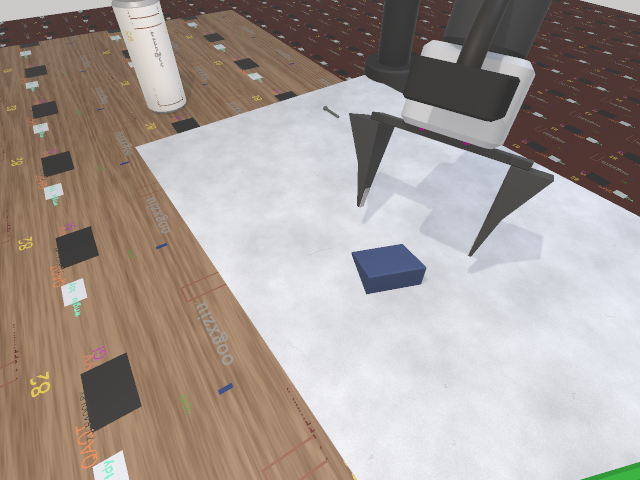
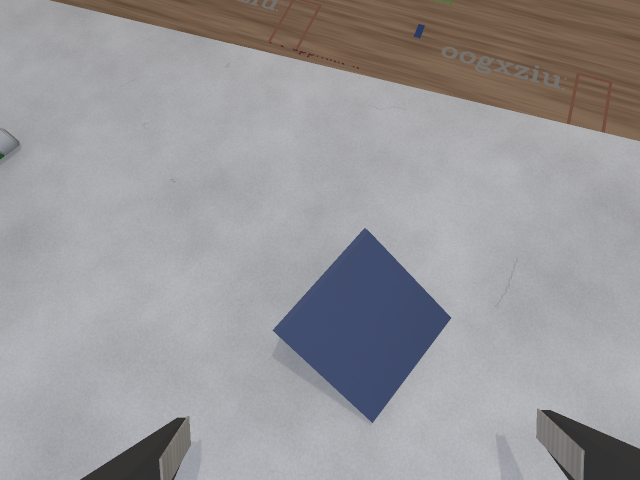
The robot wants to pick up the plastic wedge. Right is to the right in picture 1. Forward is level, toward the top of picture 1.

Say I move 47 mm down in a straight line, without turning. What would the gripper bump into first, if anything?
The table
